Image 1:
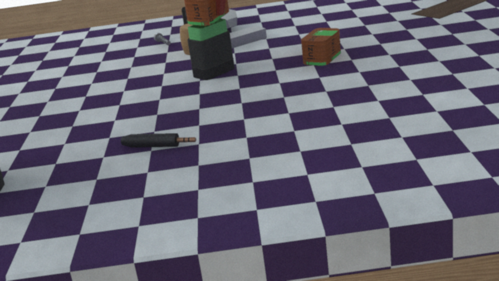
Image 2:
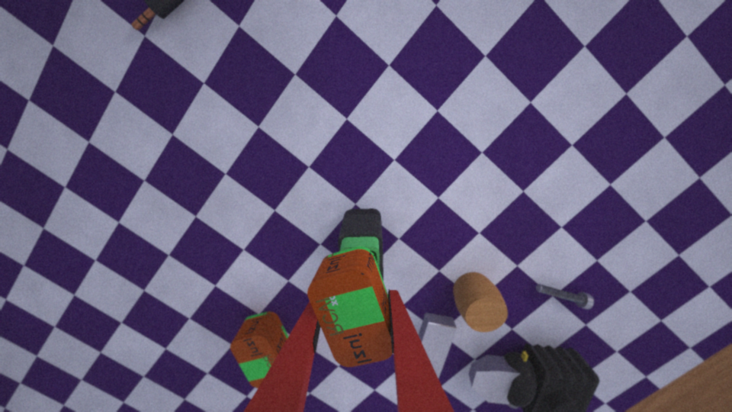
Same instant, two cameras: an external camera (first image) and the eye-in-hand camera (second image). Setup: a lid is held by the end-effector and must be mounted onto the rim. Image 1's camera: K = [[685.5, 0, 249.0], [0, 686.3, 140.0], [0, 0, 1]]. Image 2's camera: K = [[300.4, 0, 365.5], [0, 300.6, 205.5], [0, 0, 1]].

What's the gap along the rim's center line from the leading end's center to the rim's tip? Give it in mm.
4.8 mm
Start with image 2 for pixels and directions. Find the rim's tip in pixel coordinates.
(360, 279)
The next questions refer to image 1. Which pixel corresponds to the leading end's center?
(208, 17)
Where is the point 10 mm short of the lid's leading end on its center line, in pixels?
(207, 6)
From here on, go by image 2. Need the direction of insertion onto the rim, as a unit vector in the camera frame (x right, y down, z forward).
[0.02, -0.32, 0.95]
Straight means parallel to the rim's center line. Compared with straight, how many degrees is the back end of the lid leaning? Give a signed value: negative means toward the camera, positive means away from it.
-2.8°
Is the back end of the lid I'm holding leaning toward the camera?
Yes.
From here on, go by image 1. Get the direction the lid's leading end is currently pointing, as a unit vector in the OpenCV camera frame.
[0.11, 0.86, 0.49]
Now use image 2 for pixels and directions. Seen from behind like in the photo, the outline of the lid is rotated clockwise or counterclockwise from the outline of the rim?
counterclockwise
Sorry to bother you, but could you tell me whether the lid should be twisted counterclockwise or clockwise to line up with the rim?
Clockwise
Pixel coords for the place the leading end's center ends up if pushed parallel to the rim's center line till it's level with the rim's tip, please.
(358, 283)
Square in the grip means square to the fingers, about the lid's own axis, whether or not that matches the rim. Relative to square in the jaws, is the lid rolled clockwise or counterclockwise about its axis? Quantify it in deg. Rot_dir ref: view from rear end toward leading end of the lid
counterclockwise, 17.7°
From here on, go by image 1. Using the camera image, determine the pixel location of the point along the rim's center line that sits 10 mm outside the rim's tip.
(205, 12)
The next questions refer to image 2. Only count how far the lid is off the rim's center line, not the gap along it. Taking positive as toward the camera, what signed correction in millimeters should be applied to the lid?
+2.6 mm
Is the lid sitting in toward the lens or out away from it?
out
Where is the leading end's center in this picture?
(358, 289)
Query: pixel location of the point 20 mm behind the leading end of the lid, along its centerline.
(352, 317)
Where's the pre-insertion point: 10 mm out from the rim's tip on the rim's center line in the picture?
(359, 291)
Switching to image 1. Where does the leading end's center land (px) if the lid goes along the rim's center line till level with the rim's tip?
(209, 22)
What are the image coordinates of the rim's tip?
(206, 23)
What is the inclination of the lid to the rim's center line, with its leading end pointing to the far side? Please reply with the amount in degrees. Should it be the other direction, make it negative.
+5.0
